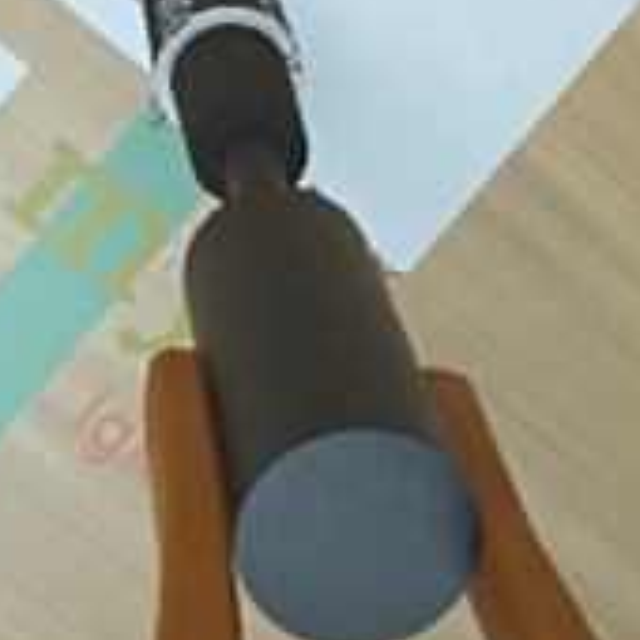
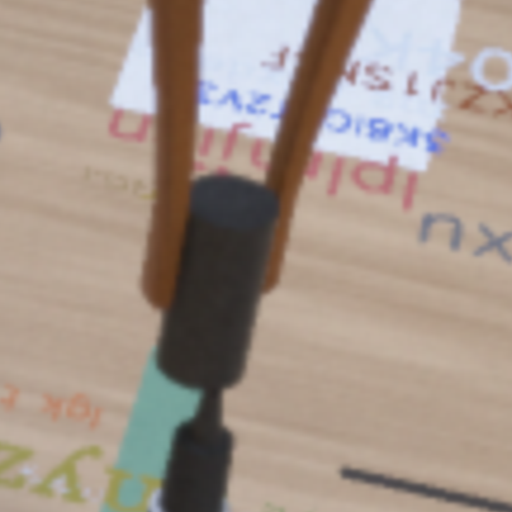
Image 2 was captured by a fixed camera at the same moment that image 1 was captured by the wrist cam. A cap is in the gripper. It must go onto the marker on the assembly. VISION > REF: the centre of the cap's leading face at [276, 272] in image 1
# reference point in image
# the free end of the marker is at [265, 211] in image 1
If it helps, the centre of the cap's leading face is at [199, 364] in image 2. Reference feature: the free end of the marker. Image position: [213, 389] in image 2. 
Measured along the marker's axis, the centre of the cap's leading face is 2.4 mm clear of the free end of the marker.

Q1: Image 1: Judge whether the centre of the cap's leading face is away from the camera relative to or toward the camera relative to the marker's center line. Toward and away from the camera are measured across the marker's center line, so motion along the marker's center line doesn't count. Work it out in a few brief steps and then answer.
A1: Image 1: leading end at [276, 272], marker at [265, 211]
Image 2: leading end at [199, 364], marker at [213, 389]
Let g be the gap along the axis, d the offset away from image 1's camera, and s the offset to the right in image 1
s ≈ -0.4 mm
In image 1 it looks 4.7 mm out along the axis: 0.49 g + 0.87 d = 4.7
In image 2 it looks 3.5 mm out along the axis: 0.8 g + 0.36 d - 0.47 s = 3.5
Solving: g = 2.3 mm, d = 4.1 mm
Answer: Away

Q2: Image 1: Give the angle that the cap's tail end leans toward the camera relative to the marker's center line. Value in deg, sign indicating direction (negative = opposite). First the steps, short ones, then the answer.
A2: If it were straight, the cap would be seen about 31° from end-on
It's seen about 30° from end-on
Its tail end leans 31 - 30 = 1° toward the camera, so its leading end points away from the camera
Answer: 1
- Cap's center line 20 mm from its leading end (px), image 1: [322, 421]
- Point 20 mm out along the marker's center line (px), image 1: [304, 355]
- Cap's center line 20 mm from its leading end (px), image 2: [219, 265]
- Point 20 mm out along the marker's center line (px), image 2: [233, 288]
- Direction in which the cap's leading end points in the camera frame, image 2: [-0.12, 0.76, 0.64]
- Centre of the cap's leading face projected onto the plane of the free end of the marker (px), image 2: [197, 375]
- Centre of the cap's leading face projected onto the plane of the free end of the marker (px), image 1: [272, 256]

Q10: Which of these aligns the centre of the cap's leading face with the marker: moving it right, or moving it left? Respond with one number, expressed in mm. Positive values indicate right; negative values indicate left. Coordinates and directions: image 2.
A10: 3.0

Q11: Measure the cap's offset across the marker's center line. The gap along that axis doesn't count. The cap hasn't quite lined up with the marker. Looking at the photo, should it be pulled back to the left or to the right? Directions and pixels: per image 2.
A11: It should be pulled back to the right.
